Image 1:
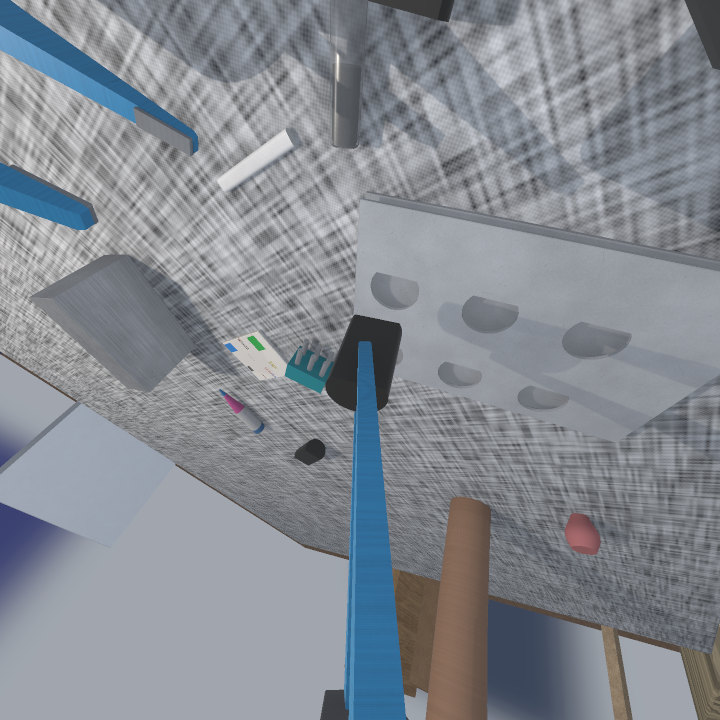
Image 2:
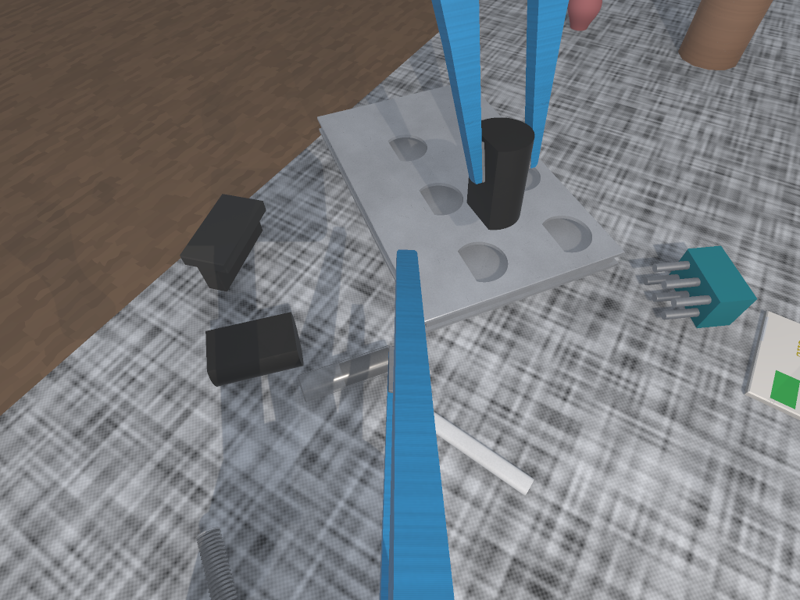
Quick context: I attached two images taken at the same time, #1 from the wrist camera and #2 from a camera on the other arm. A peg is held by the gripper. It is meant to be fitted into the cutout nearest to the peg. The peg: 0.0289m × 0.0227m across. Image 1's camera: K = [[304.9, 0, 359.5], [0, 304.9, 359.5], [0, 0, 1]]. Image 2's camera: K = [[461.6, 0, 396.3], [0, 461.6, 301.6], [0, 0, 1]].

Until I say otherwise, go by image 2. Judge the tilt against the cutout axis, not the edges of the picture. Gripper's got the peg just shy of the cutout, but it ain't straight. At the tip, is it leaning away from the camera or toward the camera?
Toward

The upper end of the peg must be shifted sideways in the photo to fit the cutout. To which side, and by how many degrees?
Right, 3°

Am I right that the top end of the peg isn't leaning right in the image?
Yes

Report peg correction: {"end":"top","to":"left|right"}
{"end":"top","to":"right"}
